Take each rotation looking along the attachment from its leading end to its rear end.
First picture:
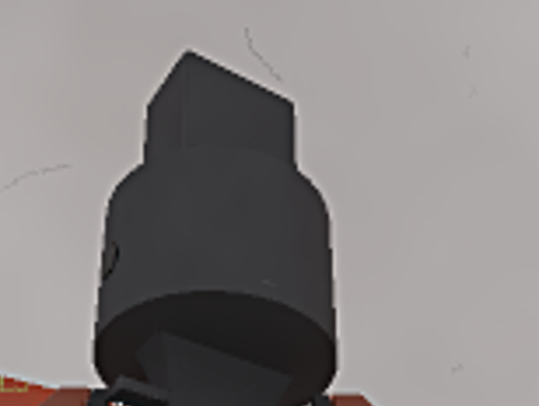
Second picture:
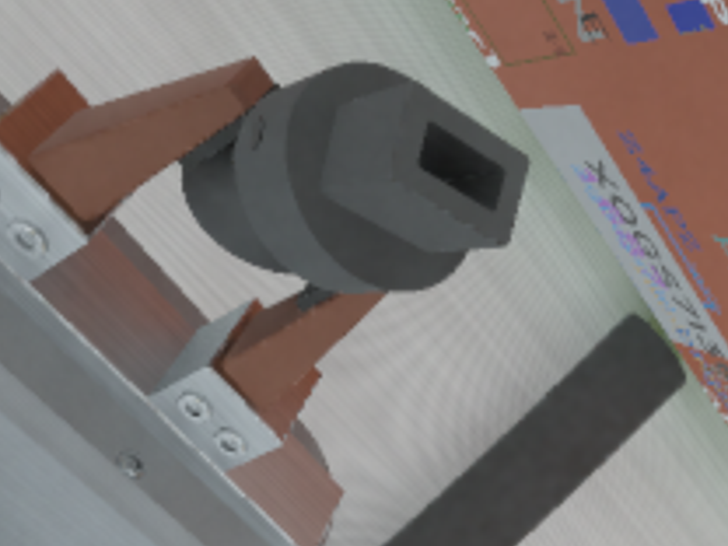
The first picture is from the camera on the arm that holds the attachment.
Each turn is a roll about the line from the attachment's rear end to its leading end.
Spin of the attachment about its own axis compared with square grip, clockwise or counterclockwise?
counterclockwise

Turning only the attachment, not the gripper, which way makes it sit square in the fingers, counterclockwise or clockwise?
clockwise
